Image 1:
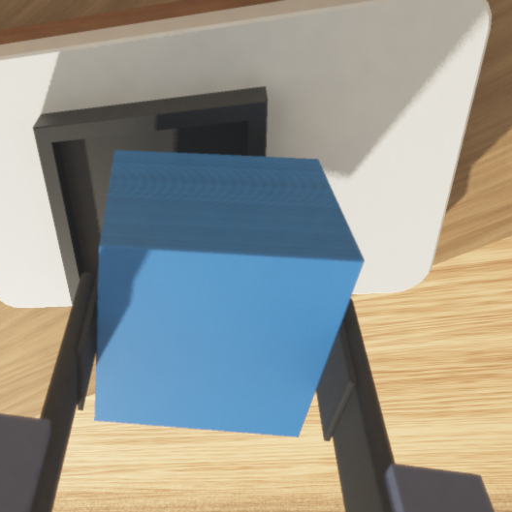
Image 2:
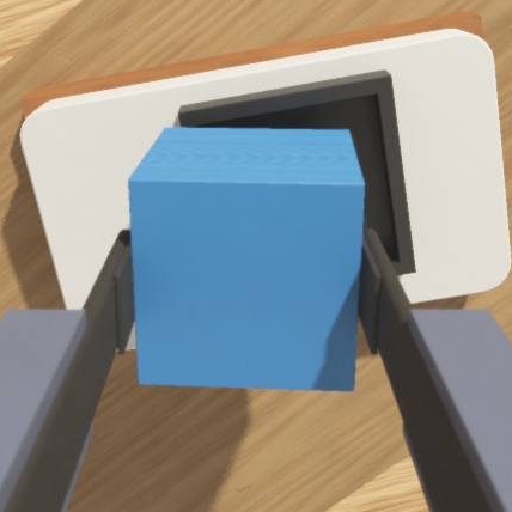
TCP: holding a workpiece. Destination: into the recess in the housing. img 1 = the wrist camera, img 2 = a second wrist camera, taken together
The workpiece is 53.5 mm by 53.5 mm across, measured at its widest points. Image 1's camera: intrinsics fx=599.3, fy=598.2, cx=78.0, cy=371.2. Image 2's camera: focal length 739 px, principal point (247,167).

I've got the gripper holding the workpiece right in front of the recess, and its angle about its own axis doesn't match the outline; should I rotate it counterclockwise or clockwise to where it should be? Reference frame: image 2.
Rotate it 10° counterclockwise.
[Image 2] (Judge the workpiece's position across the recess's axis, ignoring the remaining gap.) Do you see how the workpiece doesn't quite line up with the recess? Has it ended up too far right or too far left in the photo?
It's ended up too far left.
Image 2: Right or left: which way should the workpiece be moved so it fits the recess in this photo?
right
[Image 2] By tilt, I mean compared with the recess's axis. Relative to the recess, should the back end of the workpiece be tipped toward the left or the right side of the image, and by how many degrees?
Toward the right side, 4 degrees
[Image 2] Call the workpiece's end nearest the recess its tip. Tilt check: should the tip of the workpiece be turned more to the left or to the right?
left
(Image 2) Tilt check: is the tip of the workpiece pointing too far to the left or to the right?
right
